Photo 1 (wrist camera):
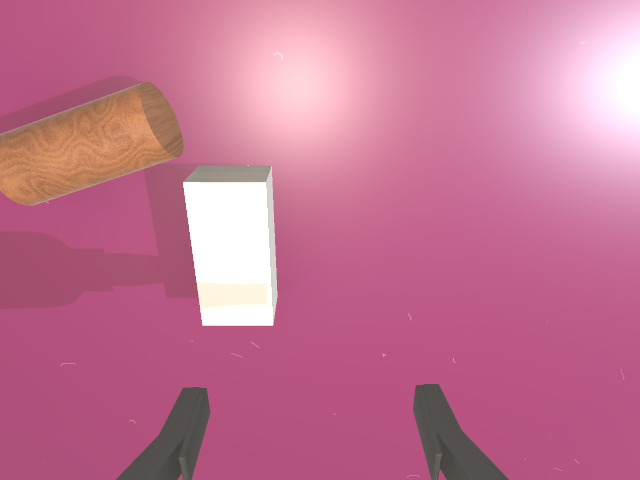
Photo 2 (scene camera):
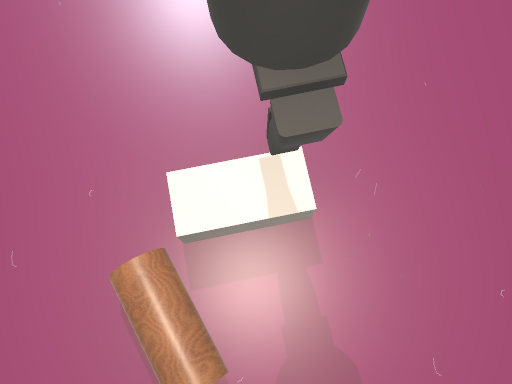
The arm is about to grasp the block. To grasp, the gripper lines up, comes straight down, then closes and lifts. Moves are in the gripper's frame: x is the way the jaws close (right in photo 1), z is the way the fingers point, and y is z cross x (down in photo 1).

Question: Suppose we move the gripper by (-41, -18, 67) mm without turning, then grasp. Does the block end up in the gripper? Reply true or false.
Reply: false

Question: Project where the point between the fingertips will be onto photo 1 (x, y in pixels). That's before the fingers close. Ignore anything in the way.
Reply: (226, 264)

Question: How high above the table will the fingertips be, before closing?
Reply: 30 mm
